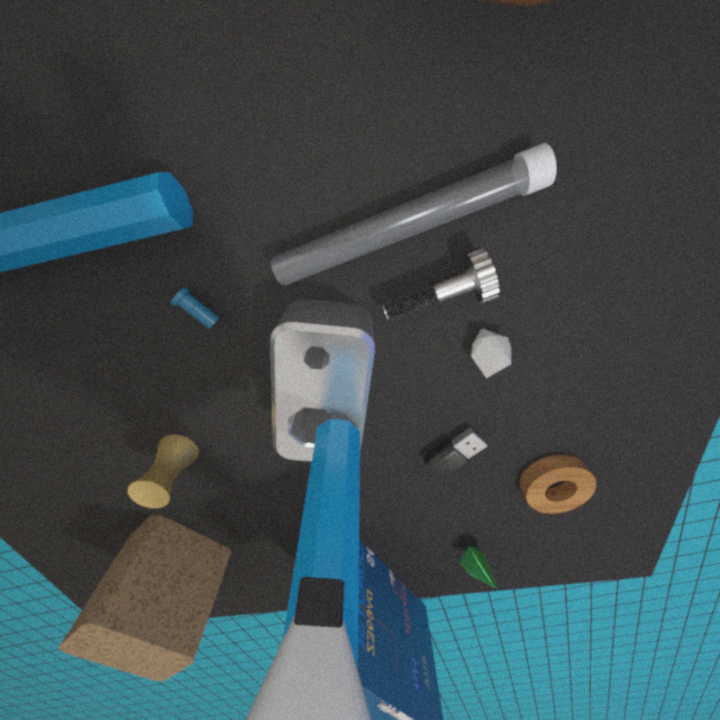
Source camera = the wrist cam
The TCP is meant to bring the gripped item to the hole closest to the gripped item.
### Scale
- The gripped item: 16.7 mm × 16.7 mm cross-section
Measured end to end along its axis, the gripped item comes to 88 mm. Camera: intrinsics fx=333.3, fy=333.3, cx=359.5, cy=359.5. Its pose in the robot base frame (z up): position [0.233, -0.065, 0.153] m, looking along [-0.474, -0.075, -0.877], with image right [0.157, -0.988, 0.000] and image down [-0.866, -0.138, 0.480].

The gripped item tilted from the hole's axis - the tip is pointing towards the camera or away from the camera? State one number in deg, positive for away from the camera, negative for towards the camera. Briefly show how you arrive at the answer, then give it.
If it were straight, the gripped item would be seen about 42° from end-on
It's seen about 46° from end-on
Its tail end leans 46 - 42 = 4° away from the camera, so its tip points towards the camera
Answer: -4
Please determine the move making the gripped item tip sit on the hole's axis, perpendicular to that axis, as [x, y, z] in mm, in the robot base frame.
[-0.1, 10.1, 0.0]
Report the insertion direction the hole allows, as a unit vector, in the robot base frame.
[0.00, 0.00, -1.00]
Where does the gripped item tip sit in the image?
(337, 435)
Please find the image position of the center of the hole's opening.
(313, 428)
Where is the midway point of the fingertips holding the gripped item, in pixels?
(317, 614)
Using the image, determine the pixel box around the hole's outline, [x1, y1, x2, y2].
[290, 409, 336, 445]
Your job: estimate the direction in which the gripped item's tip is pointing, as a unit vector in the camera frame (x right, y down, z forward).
[0.01, -0.54, 0.84]
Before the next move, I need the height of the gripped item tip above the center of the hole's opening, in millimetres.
2.7 mm
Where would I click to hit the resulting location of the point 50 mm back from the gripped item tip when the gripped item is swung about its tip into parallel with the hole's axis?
(326, 564)
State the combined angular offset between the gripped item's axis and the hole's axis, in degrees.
4 degrees
